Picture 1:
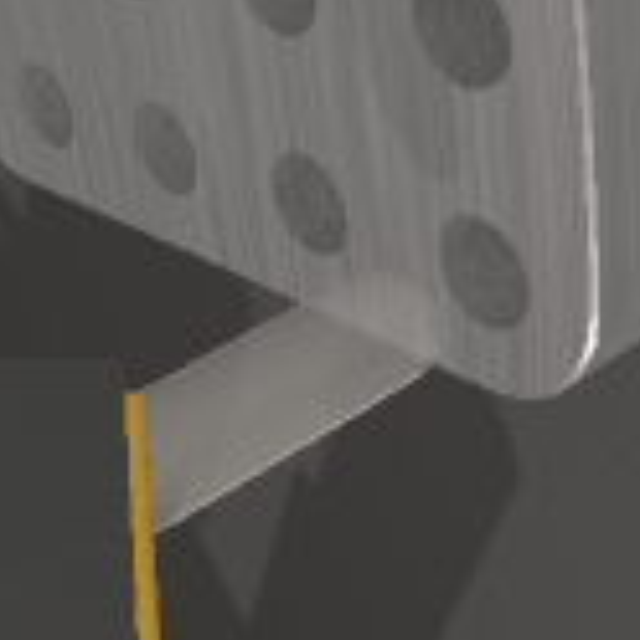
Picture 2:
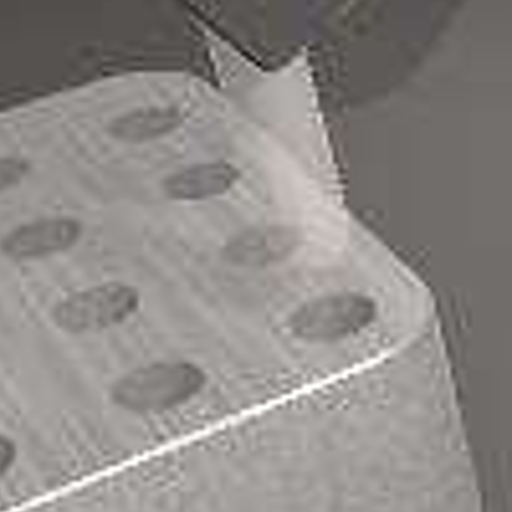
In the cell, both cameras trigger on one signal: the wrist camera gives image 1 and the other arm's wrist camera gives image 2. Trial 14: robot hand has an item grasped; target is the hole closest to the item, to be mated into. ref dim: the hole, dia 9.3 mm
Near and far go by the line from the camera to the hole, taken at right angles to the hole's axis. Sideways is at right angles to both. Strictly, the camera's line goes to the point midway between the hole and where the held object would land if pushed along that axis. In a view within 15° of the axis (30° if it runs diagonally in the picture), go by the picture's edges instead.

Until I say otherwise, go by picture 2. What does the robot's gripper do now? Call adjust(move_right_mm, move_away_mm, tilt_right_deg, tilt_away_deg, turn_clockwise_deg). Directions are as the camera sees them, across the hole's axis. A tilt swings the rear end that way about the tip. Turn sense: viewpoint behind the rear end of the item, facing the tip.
adjust(0.1, -0.1, 0, 1, 0)
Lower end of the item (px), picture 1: (424, 304)
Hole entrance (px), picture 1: (482, 273)
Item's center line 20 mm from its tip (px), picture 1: (209, 427)
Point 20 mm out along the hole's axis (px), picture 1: (280, 388)
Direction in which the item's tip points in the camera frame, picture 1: [0.82, -0.45, 0.36]
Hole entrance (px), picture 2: (332, 316)
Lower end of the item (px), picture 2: (318, 268)
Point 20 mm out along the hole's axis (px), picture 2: (288, 154)
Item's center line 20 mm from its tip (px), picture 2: (271, 101)
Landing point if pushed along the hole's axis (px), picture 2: (331, 316)
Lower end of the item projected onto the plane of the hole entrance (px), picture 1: (481, 271)
